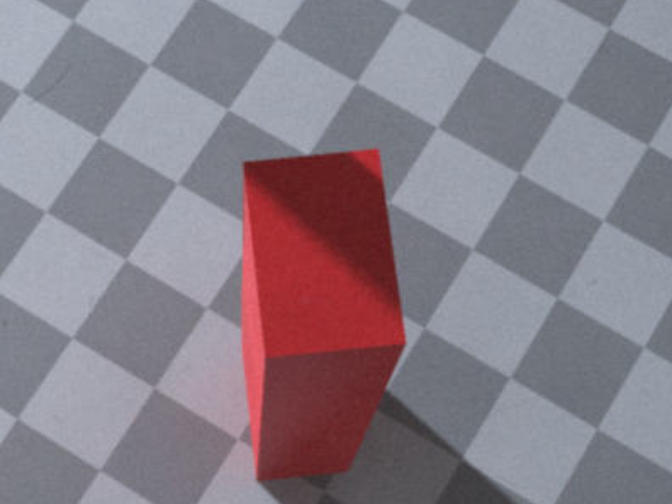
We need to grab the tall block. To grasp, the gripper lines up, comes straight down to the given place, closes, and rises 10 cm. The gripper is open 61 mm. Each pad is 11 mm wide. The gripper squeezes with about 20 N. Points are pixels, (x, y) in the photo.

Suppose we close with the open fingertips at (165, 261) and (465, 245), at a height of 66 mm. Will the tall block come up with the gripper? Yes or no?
Yes
